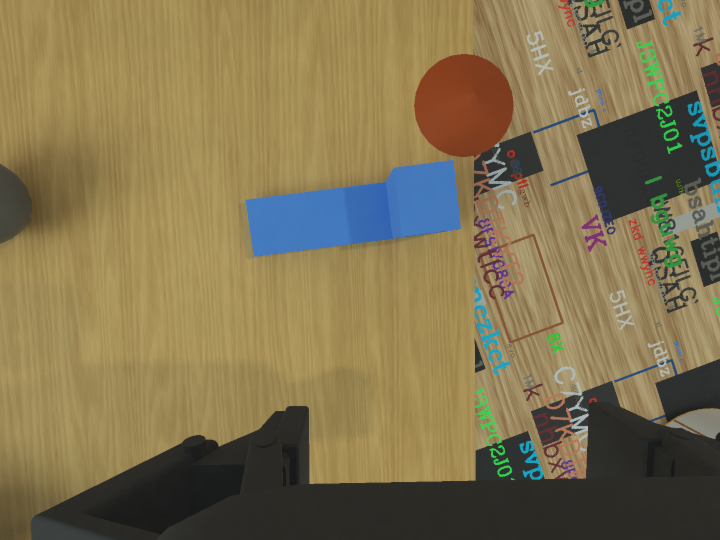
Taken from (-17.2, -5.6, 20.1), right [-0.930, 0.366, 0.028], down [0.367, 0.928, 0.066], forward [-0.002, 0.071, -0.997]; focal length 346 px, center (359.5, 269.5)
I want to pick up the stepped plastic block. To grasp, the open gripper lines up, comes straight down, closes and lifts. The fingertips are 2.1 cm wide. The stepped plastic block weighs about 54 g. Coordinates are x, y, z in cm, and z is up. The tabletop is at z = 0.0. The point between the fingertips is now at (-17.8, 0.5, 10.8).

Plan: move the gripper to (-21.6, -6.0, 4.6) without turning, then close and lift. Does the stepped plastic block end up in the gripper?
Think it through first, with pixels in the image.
Open fingertips: (350, 202) and (524, 203)
Their height above the table: 4.6 cm
Way in: clear.
Between the pads: nothing. They close 0.3 cm short of it.
Answer: No

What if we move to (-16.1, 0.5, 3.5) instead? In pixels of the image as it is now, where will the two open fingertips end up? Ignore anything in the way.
(295, 372) and (454, 370)

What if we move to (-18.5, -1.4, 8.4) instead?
(317, 348) and (540, 347)
